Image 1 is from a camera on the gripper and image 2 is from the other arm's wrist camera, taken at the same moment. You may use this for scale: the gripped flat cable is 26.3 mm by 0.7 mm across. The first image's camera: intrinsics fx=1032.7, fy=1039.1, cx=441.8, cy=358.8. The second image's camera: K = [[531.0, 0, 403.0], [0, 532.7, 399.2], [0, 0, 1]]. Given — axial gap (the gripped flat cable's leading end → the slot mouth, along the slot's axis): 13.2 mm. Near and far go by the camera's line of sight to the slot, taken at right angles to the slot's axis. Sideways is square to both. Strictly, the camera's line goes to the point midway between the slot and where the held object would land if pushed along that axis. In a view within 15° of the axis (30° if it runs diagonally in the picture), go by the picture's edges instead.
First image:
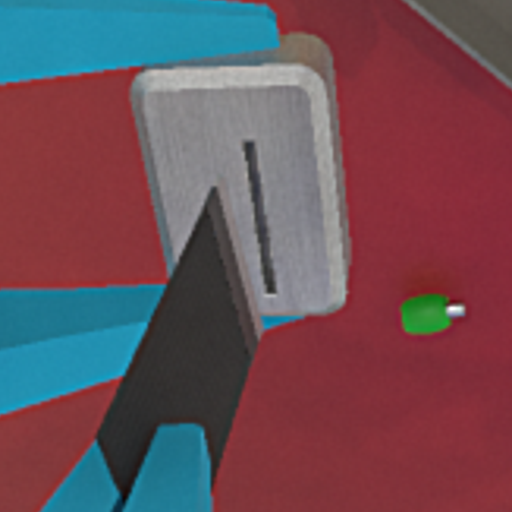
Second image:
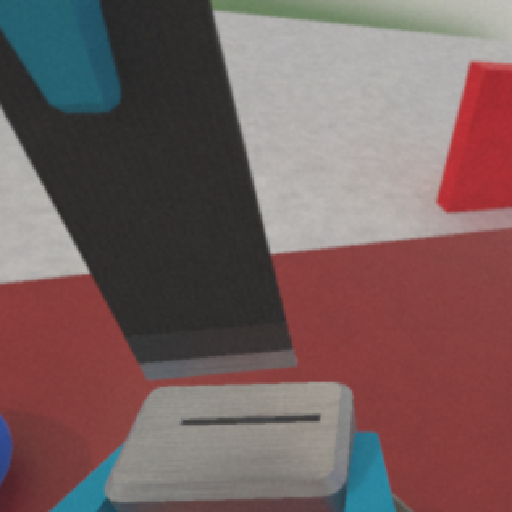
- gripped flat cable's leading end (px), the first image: (241, 254)
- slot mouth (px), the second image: (250, 419)
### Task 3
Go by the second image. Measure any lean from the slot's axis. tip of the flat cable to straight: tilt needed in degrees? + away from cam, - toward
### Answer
-3°
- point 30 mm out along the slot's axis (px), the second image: (207, 288)
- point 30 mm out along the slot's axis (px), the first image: (232, 327)
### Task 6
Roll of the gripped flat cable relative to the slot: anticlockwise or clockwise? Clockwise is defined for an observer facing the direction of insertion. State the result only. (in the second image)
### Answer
anticlockwise
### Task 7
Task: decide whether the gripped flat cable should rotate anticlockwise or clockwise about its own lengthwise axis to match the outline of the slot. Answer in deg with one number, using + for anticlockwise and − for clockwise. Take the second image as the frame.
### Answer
-5
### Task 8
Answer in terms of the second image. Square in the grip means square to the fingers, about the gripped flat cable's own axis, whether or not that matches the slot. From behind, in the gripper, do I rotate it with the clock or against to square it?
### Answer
with
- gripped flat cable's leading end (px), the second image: (223, 372)
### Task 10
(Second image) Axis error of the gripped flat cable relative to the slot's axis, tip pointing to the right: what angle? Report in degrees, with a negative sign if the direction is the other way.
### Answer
1
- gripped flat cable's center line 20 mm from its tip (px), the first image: (213, 330)
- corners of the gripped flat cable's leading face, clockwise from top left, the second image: (150, 377), (295, 364), (294, 366), (149, 380)
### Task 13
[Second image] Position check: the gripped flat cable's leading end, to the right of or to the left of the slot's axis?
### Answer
left
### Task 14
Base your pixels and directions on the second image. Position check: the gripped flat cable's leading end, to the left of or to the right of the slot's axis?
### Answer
left
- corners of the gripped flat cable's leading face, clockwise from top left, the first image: (218, 176), (223, 176), (263, 325), (258, 326)
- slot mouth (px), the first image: (259, 221)
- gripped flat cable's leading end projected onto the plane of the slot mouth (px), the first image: (253, 212)
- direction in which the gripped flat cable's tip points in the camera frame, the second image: [0.03, 0.67, 0.74]
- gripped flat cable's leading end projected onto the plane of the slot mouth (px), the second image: (240, 422)
